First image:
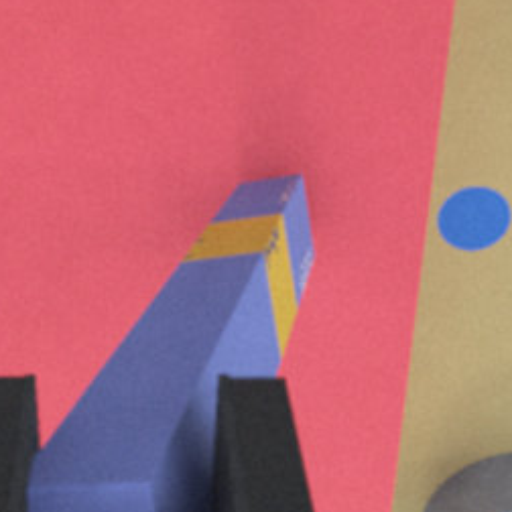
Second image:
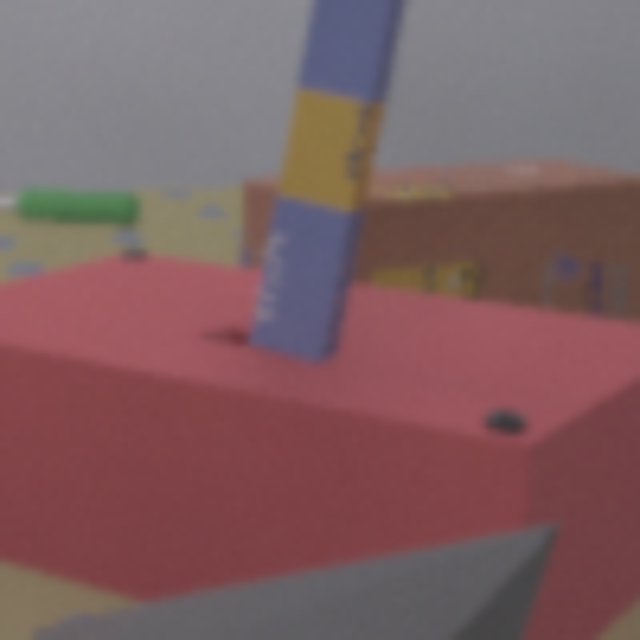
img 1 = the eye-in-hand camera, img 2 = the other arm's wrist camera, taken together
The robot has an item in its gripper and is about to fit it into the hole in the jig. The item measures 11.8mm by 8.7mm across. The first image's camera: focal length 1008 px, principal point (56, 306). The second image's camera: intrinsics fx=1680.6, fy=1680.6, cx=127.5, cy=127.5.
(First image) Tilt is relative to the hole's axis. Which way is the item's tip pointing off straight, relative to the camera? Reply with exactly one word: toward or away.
away
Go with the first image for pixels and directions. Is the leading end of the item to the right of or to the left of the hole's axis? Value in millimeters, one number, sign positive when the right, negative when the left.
+6.7
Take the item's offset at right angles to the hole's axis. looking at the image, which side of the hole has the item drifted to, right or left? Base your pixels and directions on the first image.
right
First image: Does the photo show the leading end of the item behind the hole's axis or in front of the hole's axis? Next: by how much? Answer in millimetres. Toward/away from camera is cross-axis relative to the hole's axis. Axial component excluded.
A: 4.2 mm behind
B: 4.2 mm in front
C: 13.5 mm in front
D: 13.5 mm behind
C
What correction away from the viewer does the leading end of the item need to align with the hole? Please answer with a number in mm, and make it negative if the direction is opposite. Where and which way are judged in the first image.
+13.5
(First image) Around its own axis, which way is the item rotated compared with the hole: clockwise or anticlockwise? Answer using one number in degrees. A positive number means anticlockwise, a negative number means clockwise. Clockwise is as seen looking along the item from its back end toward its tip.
+12
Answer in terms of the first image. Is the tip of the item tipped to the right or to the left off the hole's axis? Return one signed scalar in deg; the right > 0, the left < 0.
+6
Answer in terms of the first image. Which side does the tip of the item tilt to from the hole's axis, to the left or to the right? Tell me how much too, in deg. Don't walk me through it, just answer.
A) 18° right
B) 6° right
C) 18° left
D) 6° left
B
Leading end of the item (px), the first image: (277, 219)
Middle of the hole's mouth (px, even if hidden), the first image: (219, 294)
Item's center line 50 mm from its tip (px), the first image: (215, 342)
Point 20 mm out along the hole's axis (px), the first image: (208, 360)
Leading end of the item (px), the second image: (293, 350)
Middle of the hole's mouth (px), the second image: (248, 337)
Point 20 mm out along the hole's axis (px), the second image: (250, 216)
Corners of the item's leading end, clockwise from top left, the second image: (248, 344), (266, 336), (337, 355), (321, 364)
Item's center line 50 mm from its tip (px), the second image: (353, 33)
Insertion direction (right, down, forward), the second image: [-0.01, 0.99, 0.12]
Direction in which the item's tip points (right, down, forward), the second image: [-0.17, 0.98, 0.11]
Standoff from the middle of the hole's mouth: 1.4 mm
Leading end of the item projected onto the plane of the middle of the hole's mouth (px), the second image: (293, 358)
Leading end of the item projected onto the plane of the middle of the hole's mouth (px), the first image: (277, 215)
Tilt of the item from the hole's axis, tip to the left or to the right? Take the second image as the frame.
Left
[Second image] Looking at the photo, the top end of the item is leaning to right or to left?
right
